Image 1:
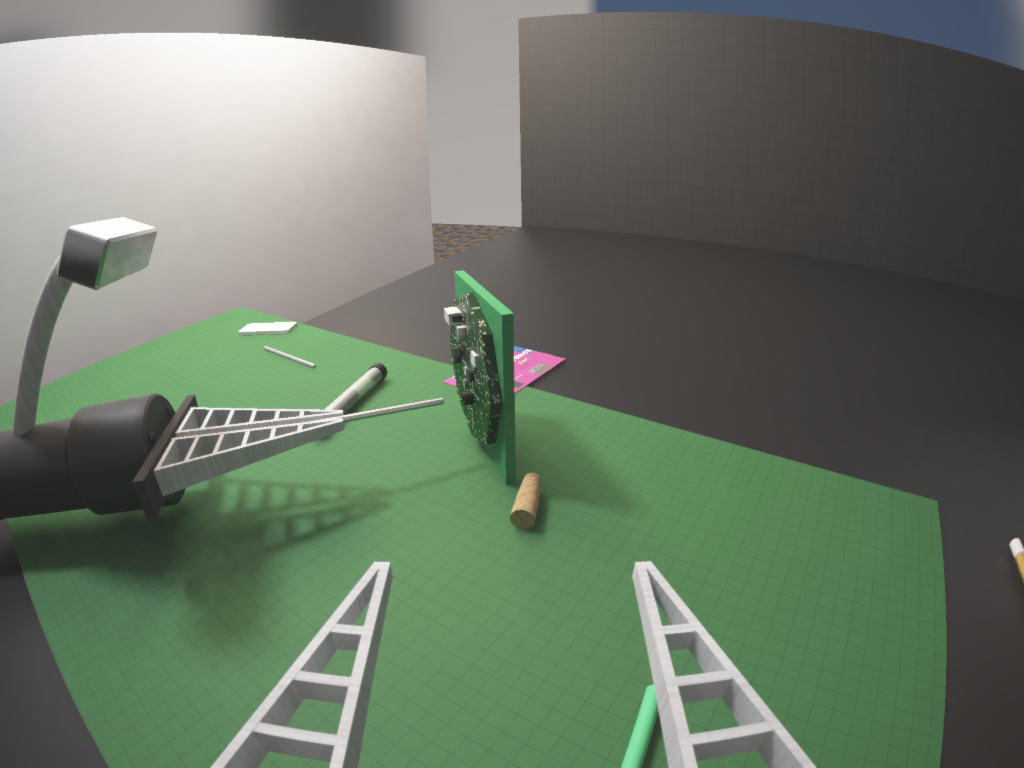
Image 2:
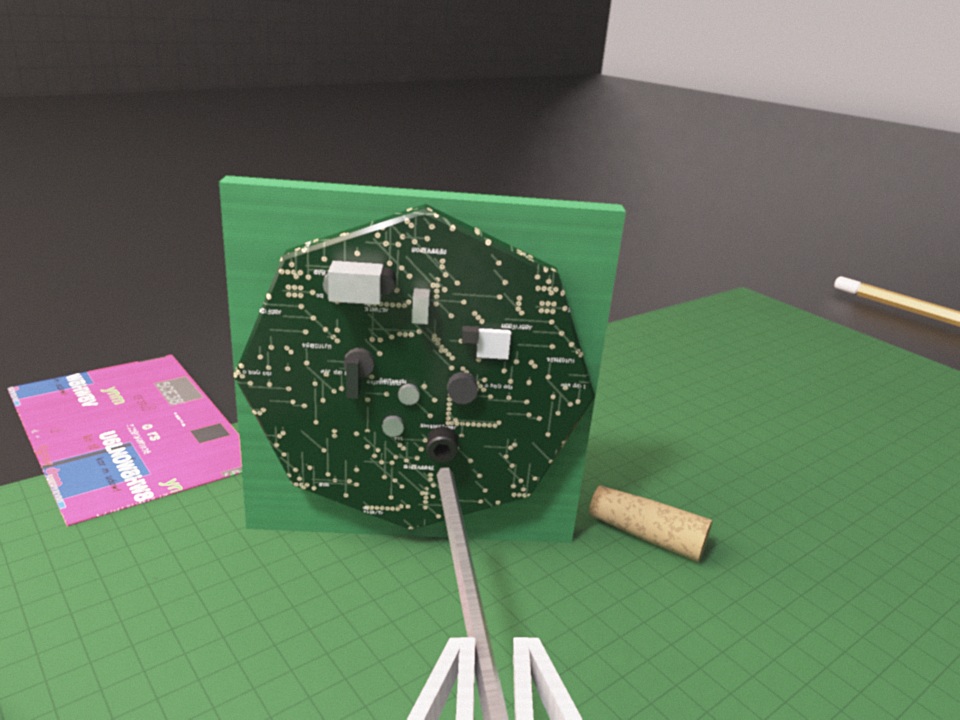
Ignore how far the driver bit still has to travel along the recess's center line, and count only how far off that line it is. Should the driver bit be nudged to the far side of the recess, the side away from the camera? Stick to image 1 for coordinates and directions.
Yes
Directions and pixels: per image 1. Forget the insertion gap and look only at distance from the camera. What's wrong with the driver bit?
Too close to the camera.
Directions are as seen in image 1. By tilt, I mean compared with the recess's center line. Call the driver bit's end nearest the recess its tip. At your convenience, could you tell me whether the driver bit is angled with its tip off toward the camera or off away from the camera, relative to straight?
Away
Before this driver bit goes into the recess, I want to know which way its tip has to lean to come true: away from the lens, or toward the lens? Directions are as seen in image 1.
Toward the lens
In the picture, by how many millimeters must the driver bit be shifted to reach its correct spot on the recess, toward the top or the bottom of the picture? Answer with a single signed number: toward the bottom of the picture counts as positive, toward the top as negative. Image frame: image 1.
+0.8 mm
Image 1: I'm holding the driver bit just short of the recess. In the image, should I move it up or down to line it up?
down
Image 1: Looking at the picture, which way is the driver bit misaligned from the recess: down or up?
Up
